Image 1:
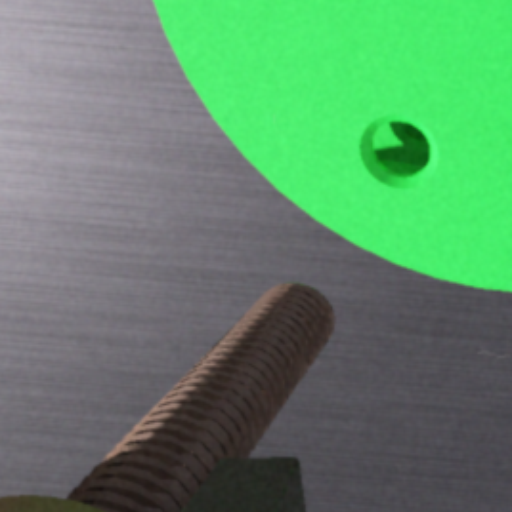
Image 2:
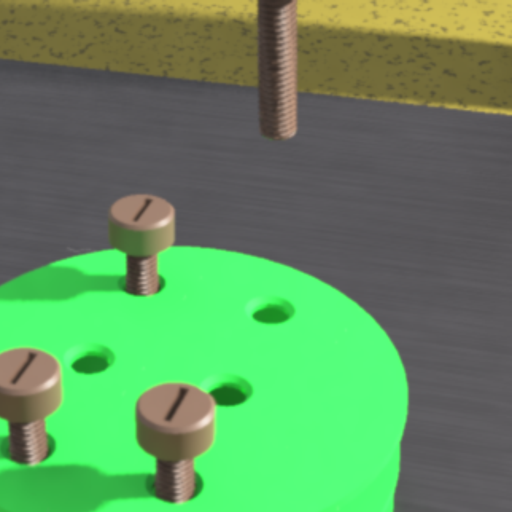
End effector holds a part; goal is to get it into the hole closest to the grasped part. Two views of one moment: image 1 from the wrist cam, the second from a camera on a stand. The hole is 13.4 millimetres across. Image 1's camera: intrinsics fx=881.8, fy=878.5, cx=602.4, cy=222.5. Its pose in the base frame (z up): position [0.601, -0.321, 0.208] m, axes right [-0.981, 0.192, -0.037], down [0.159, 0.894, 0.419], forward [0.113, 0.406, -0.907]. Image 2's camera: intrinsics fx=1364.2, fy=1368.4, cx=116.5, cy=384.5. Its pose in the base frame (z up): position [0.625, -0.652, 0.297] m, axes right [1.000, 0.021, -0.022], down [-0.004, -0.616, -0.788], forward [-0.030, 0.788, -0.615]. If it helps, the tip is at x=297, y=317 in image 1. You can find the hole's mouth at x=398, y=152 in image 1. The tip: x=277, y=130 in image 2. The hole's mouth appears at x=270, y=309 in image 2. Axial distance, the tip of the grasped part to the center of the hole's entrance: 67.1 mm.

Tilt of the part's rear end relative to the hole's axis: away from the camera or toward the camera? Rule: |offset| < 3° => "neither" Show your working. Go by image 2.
If it were straight, the part would be seen about 63° from end-on
It's seen about 55° from end-on
Its rear end leans 63 - 55 = 8° toward the camera, so its tip points away from the camera
Answer: Toward
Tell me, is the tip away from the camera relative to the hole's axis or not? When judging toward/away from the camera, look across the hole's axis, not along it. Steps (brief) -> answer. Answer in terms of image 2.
Image 2: tip at x=277, y=130, hole at x=270, y=309
Image 1: tip at x=297, y=317, hole at x=398, y=152
Let g be the gap along the axis, d the offset away from image 2's camera, and s the offset to the right in image 2
s ≈ -0.9 mm
In image 2 it looks 56.2 mm out along the axis: 0.82 g + 0.57 d = 56.2
In image 1 it looks 1.9 mm across the axis (right is positive): 0.68 d - 0.73 s = 1.9
Solving: g = 67.3 mm, d = 1.8 mm
Answer: Yes
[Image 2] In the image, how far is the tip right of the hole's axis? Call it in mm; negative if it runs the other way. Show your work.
Tip at x=277, y=130, hole at x=270, y=309
Gap along the axis ≈ 67.1 mm
Pushed straight in, it lands at x=267, y=306
Its miss has a component of 2.7 px left
Scale that way ≈ 2.92 px/mm
Offset = 2.7 / 2.92 = 0.9 mm
Answer: -0.9
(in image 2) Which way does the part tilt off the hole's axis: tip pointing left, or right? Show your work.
Tip at x=277, y=130
30 mm back along its center line: x=277, y=46
If it were straight, that would be at x=282, y=40
The difference has a component of 5.2 px left
At about 3.35 px/mm, that's 5.2 / 3.35 = 1.6 mm
Its rear end leans asin(1.6 / 30) = 3° that way, so its tip points right
Answer: Right
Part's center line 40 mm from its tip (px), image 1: x=174, y=465
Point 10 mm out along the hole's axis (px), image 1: x=387, y=169
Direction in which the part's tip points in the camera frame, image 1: [0.00, -0.30, 0.95]
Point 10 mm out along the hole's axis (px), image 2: x=271, y=285
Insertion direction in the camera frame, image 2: [0.02, 0.79, 0.62]
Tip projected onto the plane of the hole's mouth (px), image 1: x=404, y=159
